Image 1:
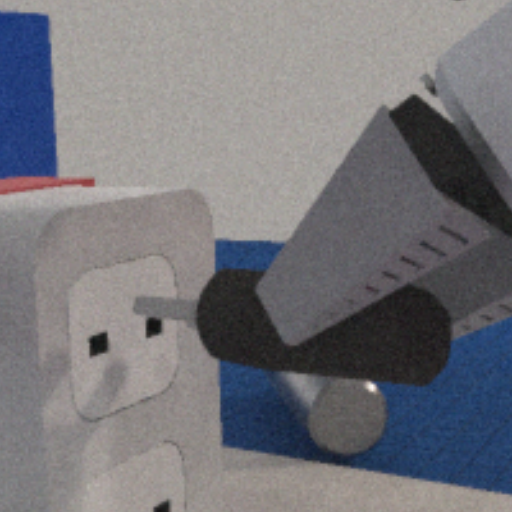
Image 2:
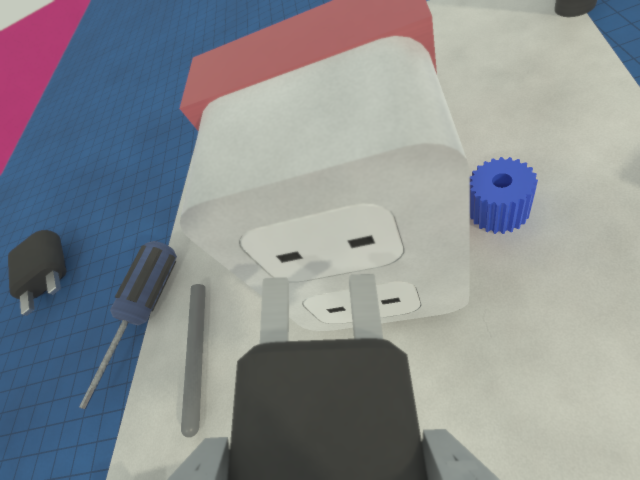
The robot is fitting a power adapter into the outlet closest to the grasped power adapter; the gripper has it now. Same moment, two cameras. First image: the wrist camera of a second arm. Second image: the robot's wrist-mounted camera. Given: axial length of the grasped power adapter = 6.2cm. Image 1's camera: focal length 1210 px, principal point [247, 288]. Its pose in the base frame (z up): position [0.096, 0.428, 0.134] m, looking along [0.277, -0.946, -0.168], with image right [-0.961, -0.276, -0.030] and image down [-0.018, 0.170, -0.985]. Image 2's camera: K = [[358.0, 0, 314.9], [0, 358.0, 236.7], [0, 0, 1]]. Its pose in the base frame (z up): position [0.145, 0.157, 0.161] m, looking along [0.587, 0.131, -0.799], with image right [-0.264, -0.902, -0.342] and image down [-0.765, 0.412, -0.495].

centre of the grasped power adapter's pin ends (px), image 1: [167, 313]
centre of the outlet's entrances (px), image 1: [127, 334]
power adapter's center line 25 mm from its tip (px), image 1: [262, 321]
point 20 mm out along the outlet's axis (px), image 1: [199, 341]
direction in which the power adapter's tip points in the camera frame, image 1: [-0.86, -0.06, 0.50]
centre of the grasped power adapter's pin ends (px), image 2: [318, 278]
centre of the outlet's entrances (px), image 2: [324, 249]
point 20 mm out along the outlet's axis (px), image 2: [327, 316]
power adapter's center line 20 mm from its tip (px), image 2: [322, 357]
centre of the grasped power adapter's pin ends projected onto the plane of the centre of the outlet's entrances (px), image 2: [317, 239]
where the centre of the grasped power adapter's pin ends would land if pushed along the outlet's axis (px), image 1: [126, 310]
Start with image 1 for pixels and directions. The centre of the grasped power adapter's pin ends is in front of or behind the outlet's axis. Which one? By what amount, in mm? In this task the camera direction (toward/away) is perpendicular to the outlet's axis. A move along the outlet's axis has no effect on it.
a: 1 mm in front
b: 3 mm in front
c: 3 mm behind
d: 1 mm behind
a
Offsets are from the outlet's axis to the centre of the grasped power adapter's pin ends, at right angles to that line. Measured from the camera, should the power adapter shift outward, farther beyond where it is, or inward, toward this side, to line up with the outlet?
Outward
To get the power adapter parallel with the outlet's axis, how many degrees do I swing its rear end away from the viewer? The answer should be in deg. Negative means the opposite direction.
0.0
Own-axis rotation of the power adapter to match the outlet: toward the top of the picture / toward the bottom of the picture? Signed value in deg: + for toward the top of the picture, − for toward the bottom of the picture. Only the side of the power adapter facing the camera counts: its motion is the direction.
-18.5
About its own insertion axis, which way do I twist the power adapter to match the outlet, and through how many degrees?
Counterclockwise, through 18.5 degrees.
